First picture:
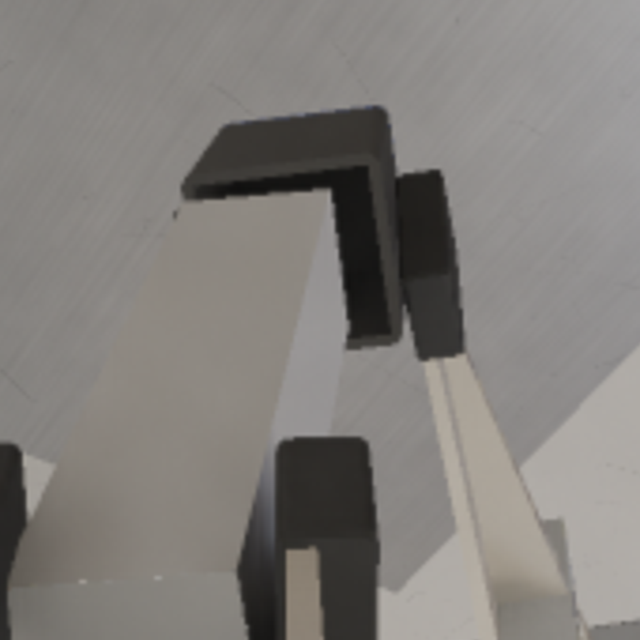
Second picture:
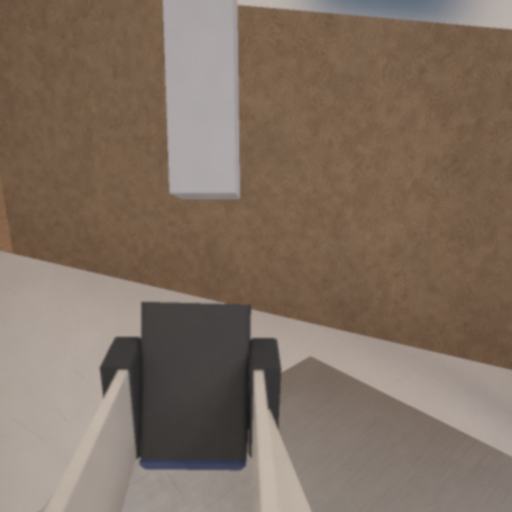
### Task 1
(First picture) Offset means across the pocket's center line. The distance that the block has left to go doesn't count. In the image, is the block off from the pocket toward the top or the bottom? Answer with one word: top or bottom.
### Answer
top
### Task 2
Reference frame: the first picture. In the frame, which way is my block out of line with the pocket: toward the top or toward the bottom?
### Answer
top
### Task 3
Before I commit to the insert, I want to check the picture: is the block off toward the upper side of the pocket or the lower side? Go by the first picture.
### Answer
It's off toward the upper side in the picture.
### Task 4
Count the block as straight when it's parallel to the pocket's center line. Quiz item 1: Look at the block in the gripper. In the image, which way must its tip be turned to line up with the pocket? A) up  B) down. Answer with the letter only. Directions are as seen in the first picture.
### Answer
B
